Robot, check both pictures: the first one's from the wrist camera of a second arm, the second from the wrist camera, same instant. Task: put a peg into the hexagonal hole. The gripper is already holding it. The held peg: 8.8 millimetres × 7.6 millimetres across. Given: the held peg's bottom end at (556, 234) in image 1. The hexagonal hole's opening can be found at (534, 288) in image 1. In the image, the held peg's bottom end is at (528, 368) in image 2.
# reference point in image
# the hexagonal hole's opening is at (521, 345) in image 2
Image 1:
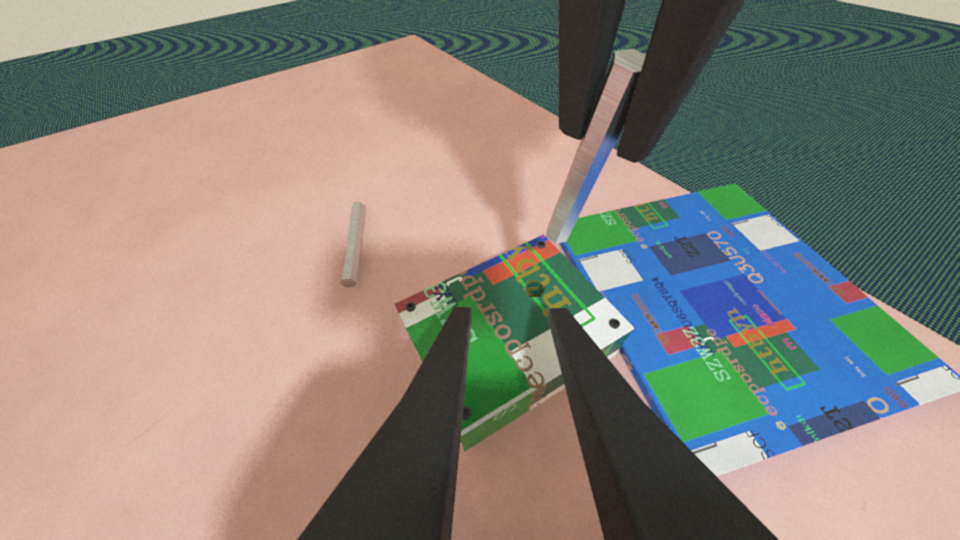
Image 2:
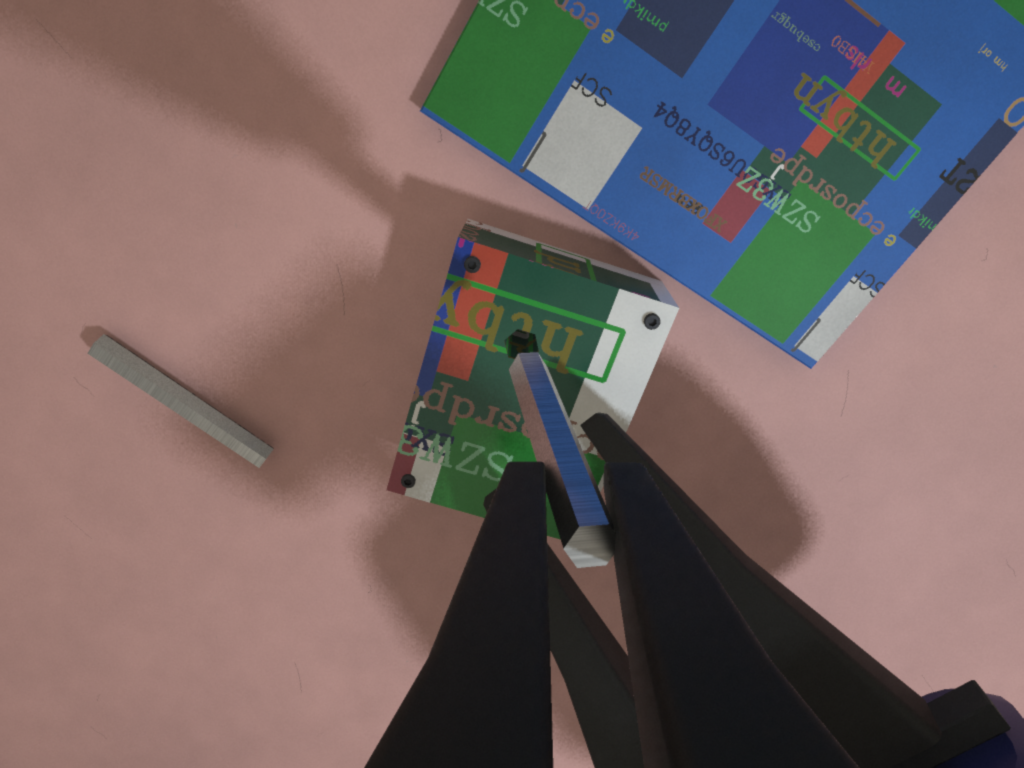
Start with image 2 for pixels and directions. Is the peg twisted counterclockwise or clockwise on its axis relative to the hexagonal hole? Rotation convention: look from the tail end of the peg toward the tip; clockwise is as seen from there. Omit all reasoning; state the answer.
Counterclockwise
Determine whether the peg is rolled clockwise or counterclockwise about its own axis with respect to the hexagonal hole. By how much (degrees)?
17.8 deg counterclockwise
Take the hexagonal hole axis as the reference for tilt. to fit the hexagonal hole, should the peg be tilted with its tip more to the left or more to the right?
right
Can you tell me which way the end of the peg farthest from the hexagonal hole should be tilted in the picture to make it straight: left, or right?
Left
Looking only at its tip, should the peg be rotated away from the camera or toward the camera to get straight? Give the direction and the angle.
Away from the camera, 2.9°
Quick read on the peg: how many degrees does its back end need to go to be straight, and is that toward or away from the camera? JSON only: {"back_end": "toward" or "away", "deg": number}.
{"back_end": "toward", "deg": 2.9}
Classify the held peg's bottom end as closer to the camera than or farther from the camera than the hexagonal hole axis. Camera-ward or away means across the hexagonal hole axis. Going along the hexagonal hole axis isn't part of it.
Closer
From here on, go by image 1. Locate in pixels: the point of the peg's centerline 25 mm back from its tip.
(577, 186)
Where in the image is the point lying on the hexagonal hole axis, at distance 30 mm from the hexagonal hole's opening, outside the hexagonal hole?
(542, 242)
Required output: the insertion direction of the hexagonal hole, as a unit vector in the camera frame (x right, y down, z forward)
[0.03, 0.61, 0.79]
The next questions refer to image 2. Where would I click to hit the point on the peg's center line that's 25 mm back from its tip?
(547, 422)
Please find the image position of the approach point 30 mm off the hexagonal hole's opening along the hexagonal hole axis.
(519, 390)
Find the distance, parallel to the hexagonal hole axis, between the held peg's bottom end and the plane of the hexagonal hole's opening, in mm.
31 mm
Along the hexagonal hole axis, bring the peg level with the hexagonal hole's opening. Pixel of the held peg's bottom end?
(529, 325)
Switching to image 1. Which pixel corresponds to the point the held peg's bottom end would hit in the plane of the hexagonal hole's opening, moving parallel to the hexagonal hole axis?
(546, 282)
